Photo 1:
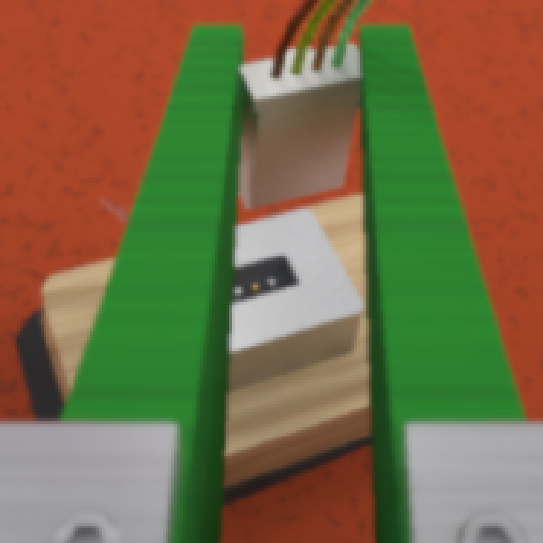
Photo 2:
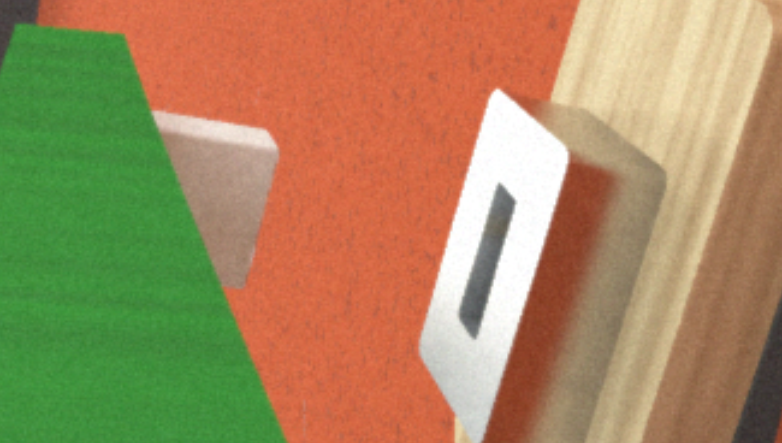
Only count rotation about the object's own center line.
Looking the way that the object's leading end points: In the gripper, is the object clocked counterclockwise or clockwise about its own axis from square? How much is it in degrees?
22° counterclockwise
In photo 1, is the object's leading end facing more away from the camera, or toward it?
Away
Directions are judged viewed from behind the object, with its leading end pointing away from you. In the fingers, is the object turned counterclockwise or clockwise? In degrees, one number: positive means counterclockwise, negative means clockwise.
22
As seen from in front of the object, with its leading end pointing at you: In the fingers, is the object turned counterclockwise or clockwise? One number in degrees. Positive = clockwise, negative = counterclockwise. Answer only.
22
